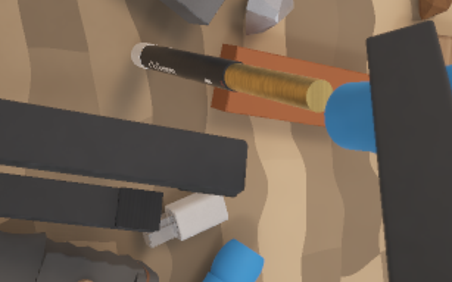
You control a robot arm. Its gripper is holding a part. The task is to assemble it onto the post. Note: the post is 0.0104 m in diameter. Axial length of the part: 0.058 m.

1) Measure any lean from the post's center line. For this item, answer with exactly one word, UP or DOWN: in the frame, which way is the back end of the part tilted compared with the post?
UP
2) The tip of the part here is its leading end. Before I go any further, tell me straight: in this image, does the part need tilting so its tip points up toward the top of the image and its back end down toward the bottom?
Yes
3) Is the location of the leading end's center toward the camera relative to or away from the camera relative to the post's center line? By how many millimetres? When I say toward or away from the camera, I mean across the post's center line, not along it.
toward, 6.4 mm
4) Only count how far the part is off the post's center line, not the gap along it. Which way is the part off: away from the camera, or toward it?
toward
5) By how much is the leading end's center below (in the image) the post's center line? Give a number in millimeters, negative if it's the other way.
+3.5
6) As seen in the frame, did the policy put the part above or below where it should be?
Below
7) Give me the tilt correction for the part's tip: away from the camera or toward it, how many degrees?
Toward the camera, 6.7°
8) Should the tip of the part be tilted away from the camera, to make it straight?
No
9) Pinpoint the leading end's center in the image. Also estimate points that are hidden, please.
x=352, y=116
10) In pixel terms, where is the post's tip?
x=320, y=96
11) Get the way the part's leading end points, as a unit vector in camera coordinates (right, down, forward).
[-0.51, -0.03, 0.86]
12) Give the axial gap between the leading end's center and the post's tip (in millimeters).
26.7 mm
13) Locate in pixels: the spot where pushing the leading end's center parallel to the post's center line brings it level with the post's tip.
x=301, y=102
